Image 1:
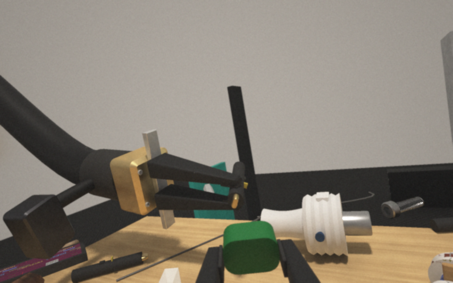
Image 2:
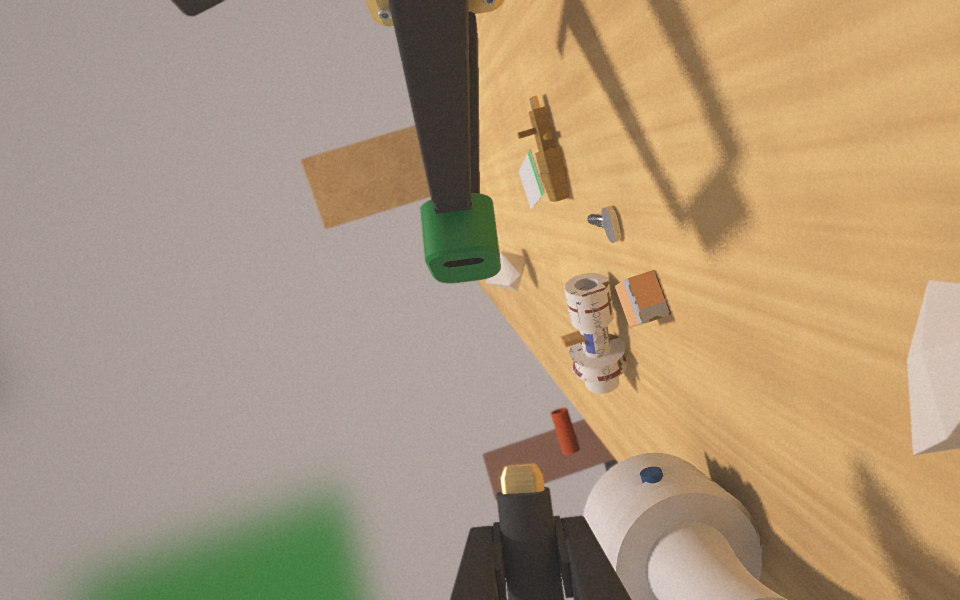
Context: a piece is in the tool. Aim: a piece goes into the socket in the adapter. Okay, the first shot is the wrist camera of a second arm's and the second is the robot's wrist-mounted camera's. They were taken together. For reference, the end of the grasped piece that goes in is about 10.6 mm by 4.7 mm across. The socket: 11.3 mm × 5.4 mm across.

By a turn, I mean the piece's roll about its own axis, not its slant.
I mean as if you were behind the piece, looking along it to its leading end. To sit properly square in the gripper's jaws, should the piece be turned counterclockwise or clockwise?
clockwise
